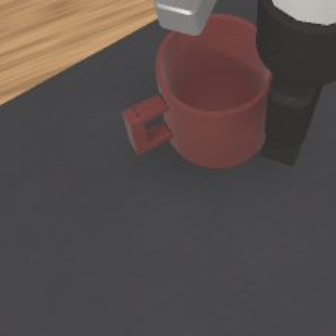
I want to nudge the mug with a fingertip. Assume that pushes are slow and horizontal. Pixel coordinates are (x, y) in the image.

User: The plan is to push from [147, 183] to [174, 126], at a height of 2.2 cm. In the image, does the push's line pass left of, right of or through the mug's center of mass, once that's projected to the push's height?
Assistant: Left of it

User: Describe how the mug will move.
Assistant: It slides, and turns clockwise by about 25° (seen from above).
